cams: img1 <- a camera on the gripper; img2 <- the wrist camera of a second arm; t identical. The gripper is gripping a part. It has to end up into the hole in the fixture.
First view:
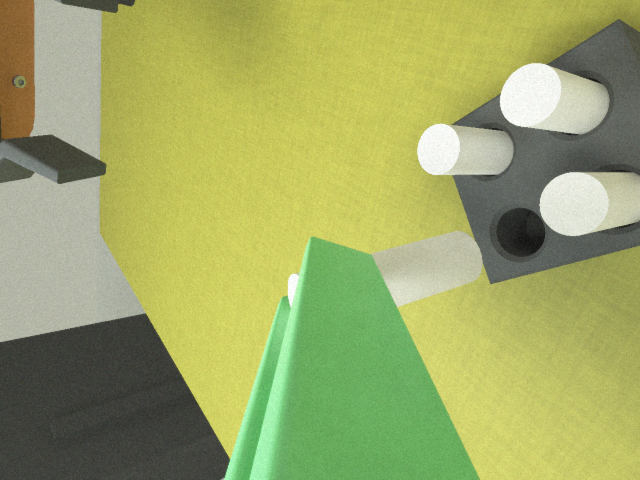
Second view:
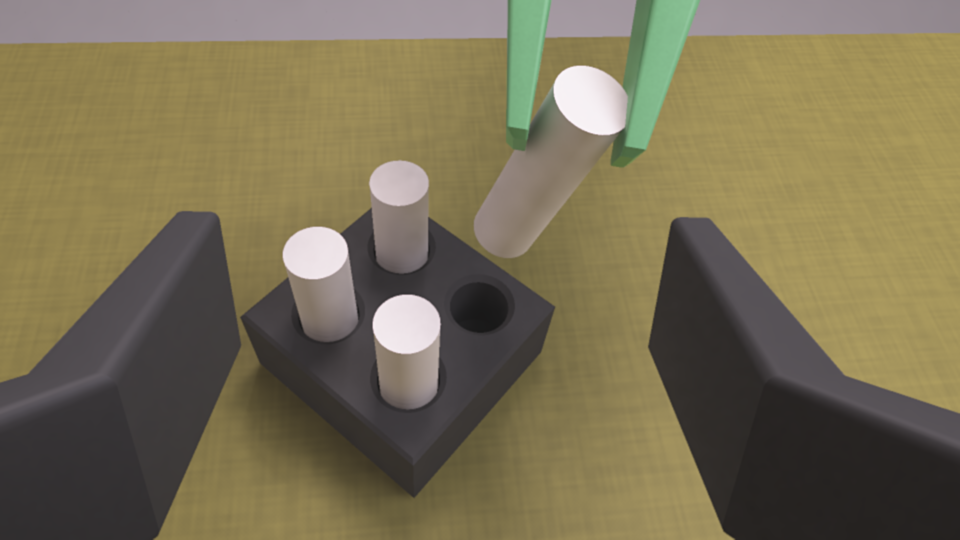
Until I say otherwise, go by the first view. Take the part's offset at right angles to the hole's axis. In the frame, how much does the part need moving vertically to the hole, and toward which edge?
5 mm, toward the top edge

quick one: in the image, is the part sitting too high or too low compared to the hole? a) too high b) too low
b

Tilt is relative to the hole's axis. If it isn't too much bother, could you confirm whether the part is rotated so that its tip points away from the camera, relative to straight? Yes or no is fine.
No

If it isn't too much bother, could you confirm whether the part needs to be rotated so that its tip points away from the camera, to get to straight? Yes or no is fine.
Yes

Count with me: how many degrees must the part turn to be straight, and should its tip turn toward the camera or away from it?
14 degrees, away from the camera.

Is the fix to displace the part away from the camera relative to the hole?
No

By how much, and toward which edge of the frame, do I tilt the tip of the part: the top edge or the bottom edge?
4° toward the bottom edge

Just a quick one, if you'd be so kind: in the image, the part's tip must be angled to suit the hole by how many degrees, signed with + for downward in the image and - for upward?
+4°
